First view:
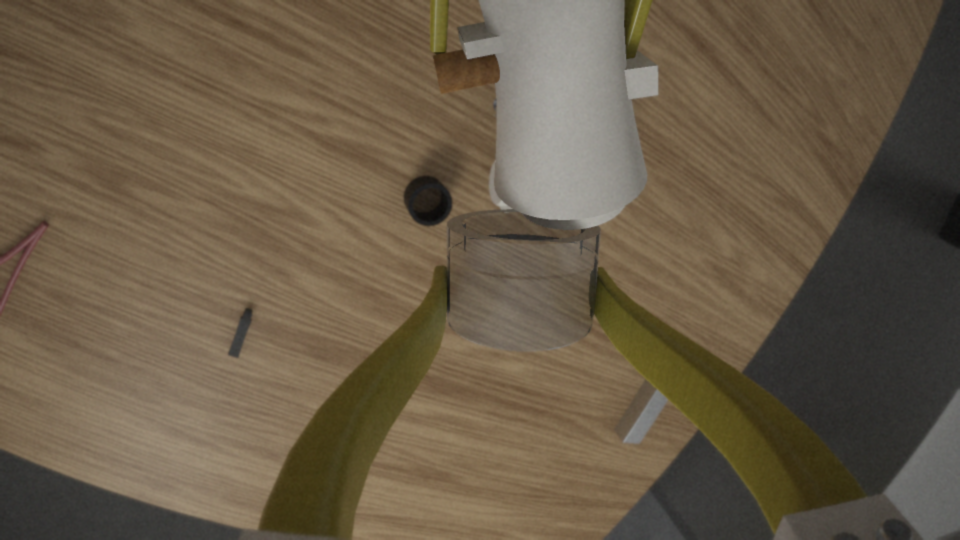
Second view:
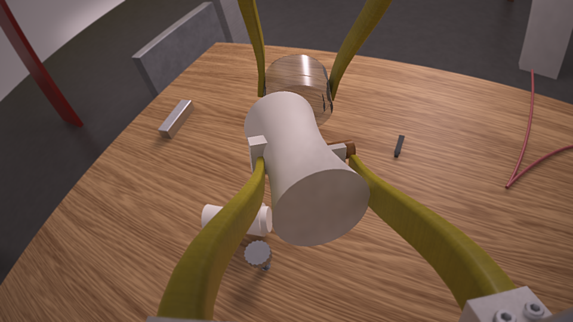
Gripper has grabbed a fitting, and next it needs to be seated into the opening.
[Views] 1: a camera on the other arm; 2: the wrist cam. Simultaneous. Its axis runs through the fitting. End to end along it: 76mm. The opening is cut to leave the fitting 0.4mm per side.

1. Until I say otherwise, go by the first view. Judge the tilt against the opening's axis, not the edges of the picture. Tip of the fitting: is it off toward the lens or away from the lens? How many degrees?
Away from the lens, 23.7°
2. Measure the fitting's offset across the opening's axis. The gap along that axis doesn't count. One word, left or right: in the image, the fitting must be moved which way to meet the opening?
left
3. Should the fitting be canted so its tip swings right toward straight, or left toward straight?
Left
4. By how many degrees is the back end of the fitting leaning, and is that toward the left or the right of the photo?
7.1°, toward the left.
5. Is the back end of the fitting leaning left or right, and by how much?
Left, 7.1°
